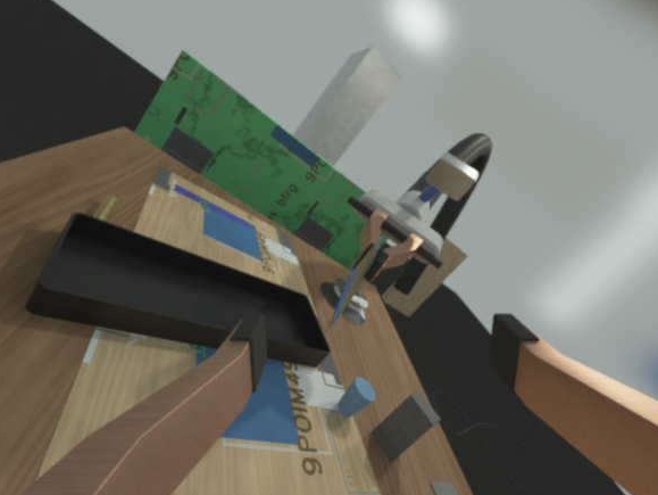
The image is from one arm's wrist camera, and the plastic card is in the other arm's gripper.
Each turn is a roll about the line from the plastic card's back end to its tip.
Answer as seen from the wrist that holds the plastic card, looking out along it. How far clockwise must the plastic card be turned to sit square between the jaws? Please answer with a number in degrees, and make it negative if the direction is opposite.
-11.7

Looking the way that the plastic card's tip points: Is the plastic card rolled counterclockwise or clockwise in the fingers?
Clockwise

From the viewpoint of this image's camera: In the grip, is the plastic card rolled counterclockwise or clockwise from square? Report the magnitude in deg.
Counterclockwise, 11.7 deg
